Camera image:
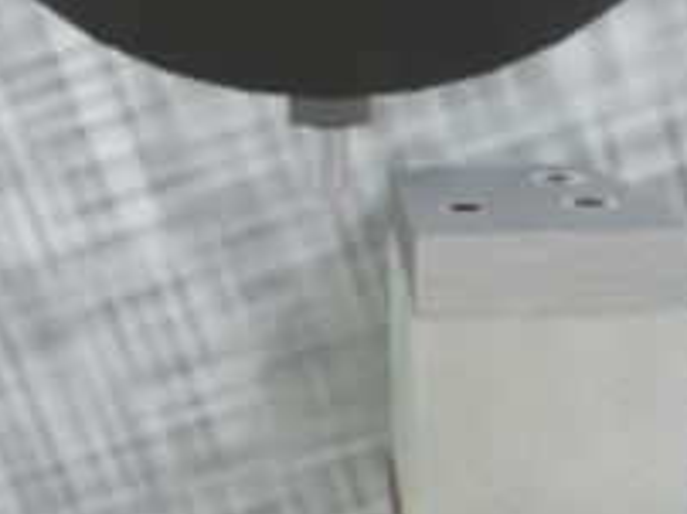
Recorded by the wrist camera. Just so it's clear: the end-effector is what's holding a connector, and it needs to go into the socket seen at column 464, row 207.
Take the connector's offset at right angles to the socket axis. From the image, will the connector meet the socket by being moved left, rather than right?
No
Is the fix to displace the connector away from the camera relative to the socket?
Yes
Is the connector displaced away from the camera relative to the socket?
No
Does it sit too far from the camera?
No.
